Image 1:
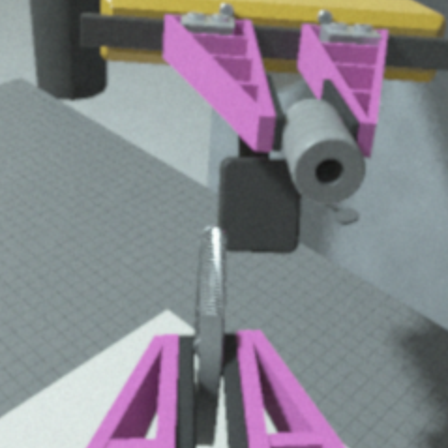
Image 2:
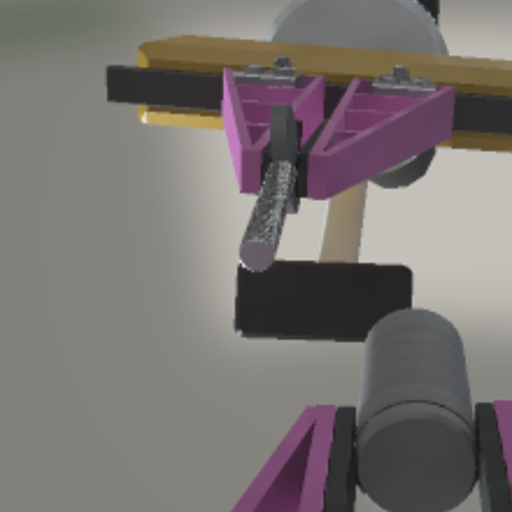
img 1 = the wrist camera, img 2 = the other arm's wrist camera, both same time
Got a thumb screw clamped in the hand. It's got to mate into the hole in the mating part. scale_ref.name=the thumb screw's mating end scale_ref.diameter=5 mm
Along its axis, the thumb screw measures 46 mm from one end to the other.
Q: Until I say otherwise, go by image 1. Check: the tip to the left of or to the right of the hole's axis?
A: Left

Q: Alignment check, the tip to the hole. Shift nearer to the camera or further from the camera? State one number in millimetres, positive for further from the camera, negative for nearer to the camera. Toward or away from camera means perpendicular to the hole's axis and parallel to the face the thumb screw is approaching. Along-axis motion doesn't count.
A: -7.3

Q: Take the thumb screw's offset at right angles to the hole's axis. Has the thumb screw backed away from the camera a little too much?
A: Yes

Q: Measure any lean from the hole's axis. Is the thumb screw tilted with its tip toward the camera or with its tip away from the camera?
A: It's tilted 4° with its tip toward the camera.
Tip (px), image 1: (213, 236)
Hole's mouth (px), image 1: (329, 172)
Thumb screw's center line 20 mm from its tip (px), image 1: (210, 299)
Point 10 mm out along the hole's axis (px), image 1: (338, 193)
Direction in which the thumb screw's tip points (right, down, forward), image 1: [0.04, -0.47, 0.88]
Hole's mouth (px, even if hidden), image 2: (413, 352)
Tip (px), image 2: (256, 255)
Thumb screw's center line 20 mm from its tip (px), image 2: (273, 200)
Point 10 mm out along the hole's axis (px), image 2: (412, 320)
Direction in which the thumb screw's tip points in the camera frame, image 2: [0.01, 0.40, -0.92]
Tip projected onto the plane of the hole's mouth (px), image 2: (253, 262)
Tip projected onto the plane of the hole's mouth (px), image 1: (213, 231)

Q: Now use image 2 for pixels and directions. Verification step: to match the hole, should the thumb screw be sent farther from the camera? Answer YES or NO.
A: YES

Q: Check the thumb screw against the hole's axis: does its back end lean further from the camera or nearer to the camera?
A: Nearer

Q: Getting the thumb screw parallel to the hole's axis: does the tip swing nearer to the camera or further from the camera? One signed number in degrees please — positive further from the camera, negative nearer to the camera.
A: -4
